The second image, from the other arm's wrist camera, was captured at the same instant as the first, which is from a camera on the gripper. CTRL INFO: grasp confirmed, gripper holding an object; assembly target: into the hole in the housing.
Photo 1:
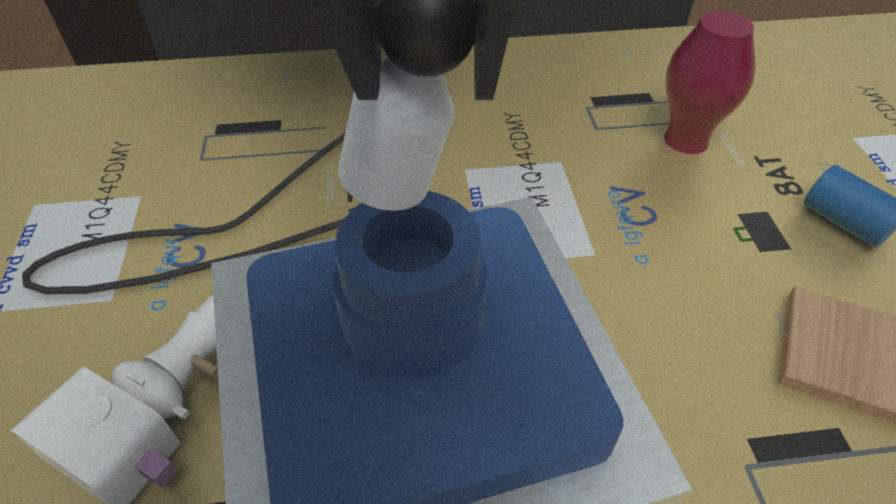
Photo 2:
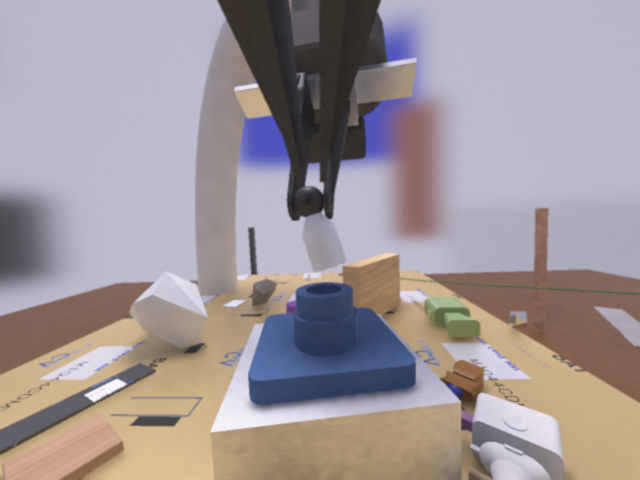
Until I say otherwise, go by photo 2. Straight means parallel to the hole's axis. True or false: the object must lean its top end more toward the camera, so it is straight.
True

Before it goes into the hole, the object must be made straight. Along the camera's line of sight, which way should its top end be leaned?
Toward the camera

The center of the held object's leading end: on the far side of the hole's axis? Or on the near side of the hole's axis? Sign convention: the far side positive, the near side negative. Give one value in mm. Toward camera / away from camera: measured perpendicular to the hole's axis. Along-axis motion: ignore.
-5

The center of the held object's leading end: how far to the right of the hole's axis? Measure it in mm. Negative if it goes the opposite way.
+4

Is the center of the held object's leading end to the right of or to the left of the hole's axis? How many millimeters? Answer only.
right, 4 mm

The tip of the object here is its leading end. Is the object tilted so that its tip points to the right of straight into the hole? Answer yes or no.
yes

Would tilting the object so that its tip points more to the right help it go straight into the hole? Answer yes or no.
no
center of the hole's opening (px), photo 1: (407, 237)
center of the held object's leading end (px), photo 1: (383, 178)
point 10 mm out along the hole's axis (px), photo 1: (405, 204)
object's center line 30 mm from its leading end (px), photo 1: (418, 53)
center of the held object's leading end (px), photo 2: (330, 266)
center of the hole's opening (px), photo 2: (324, 288)
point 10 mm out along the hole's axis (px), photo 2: (323, 271)
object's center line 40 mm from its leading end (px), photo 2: (306, 194)
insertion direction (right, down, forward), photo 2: [0.04, 1.00, 0.07]
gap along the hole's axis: 14 mm
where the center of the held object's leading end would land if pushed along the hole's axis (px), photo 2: (331, 291)
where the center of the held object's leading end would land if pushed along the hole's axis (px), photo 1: (388, 224)

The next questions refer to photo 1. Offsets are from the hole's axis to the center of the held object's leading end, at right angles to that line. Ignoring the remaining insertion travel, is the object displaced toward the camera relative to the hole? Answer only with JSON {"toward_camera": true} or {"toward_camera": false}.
{"toward_camera": false}

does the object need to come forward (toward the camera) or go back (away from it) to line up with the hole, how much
forward, 4 mm
